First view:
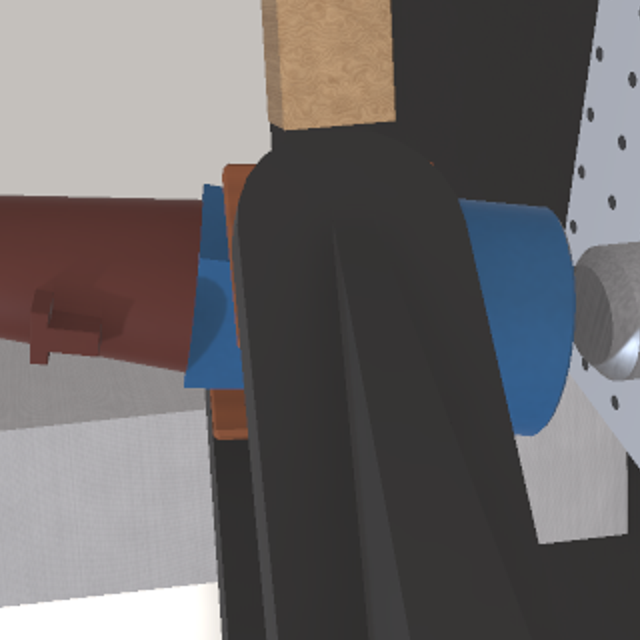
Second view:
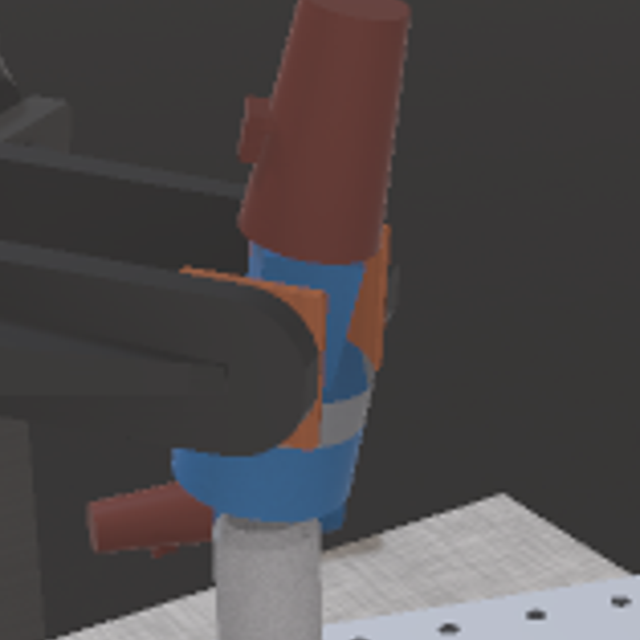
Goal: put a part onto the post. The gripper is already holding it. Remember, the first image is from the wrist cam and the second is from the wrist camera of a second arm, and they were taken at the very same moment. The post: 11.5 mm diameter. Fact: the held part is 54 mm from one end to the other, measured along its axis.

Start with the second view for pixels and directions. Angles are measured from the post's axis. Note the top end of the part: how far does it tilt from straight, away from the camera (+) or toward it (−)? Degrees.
-5°

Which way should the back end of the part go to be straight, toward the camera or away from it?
Away from the camera, by 5°.
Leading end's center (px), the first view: (536, 320)
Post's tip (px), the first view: (587, 314)
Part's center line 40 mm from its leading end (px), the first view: (67, 272)
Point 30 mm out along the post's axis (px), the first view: (241, 350)
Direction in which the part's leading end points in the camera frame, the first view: [0.99, 0.10, -0.05]
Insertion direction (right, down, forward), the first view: [0.99, -0.09, 0.07]
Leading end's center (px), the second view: (261, 476)
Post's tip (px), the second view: (265, 514)
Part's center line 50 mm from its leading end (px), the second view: (347, 42)
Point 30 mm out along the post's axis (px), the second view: (254, 255)
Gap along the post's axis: 4.7 mm
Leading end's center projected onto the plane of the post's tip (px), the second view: (262, 515)
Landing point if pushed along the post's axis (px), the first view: (590, 315)
